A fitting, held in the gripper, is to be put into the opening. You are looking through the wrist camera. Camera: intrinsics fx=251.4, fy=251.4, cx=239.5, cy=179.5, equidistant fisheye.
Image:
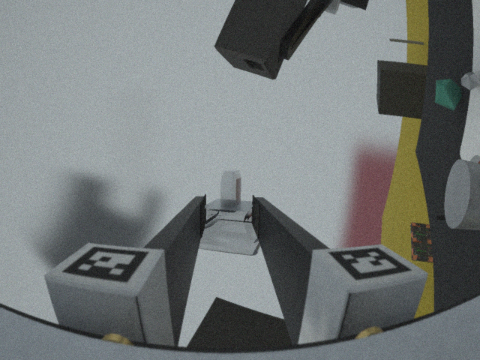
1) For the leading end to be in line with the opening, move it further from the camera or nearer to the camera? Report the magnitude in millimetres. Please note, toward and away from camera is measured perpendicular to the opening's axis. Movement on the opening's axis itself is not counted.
Unclear from this view: somewhere between 4 mm nearer and 8 mm further. A closer look or another angle would help.
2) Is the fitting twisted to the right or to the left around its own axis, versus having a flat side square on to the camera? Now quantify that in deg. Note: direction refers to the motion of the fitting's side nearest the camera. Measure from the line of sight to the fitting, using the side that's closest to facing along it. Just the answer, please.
Left, 16 degrees
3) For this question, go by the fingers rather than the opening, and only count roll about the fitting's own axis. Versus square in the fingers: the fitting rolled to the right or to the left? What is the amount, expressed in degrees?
Left, 17 degrees
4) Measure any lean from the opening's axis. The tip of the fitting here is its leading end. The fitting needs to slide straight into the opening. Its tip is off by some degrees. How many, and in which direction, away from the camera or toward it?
7 degrees, away from the camera.
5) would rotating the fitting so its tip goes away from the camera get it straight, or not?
no
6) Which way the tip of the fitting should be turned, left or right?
It should be turned to the right.
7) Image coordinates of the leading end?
(231, 170)
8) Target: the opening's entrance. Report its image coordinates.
(254, 65)
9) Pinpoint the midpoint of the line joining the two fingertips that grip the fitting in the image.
(229, 208)
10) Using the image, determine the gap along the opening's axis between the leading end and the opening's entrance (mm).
64 mm
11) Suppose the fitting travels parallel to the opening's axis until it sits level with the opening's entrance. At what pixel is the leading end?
(270, 70)
